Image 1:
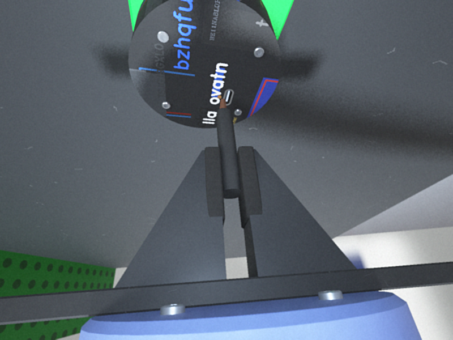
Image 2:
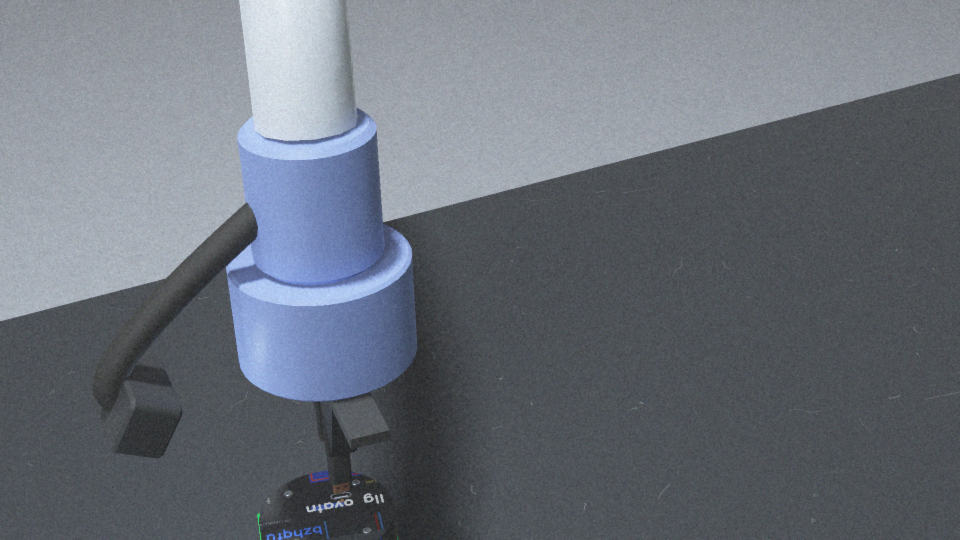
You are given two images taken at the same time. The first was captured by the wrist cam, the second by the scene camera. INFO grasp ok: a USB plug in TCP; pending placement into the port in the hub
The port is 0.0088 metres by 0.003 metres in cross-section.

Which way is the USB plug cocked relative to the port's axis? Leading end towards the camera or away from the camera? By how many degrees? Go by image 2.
0°

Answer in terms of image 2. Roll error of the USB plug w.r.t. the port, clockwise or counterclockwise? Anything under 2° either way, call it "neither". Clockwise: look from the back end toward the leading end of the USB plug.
Counterclockwise

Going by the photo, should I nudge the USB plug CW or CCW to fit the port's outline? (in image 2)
Nudge it 8° CW.

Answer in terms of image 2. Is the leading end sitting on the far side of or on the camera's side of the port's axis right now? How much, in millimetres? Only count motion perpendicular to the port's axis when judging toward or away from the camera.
2.8 mm to the camera's side

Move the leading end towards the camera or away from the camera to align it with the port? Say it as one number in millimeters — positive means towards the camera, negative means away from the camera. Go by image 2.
-2.8

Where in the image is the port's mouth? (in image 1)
(227, 97)

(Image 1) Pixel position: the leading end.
(222, 104)

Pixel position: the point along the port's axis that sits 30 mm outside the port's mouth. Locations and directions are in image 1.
(233, 147)

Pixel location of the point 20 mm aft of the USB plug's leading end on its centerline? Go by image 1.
(226, 138)

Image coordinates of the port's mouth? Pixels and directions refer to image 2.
(341, 495)

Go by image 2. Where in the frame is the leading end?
(341, 491)

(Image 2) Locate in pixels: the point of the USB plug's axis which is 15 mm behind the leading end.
(339, 466)

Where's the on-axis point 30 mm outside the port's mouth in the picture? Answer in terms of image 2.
(336, 446)

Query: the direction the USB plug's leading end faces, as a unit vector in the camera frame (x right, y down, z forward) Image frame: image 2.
[0.02, 0.87, 0.49]

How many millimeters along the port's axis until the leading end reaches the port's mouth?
5.0 mm

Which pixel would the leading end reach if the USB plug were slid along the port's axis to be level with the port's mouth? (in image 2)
(342, 499)

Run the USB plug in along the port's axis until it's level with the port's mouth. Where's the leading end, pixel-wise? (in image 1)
(222, 97)

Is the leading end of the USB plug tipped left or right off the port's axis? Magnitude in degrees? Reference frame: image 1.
0°
